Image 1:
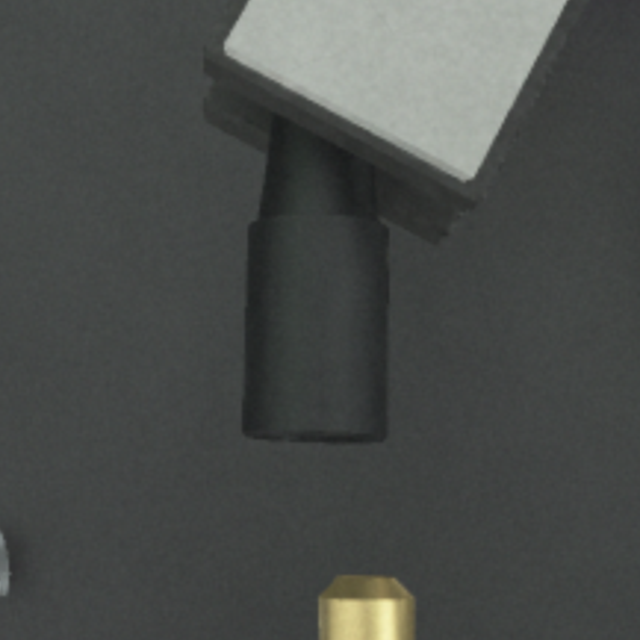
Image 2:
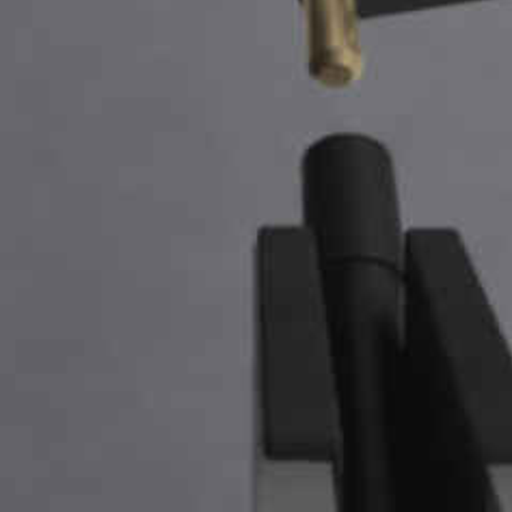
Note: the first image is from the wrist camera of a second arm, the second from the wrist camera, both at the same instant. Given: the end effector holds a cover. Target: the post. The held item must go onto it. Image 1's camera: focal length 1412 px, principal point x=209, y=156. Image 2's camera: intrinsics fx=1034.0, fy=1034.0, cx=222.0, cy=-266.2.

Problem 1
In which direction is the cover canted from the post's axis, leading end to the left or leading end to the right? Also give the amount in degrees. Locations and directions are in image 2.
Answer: right, 1°
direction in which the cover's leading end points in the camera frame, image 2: [0.04, -0.46, 0.89]
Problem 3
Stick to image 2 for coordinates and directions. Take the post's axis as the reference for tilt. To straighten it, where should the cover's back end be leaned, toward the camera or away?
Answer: It should be leaned away from the camera.
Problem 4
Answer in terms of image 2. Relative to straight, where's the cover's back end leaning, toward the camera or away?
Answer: It's leaning toward the camera.
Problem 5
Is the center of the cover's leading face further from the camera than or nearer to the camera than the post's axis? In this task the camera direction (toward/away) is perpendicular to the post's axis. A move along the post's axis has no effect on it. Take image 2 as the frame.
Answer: further
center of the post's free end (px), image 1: x=365, y=577
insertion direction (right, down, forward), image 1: [0.00, 0.97, -0.23]
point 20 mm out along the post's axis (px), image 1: x=359, y=316
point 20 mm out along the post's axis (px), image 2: x=349, y=213
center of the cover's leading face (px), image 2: x=346, y=163
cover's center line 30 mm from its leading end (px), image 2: x=367, y=419
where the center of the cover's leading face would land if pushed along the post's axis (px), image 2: x=340, y=96
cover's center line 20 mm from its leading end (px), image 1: x=319, y=189
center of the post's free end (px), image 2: x=336, y=75
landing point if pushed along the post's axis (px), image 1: x=316, y=577
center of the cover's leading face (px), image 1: x=314, y=439
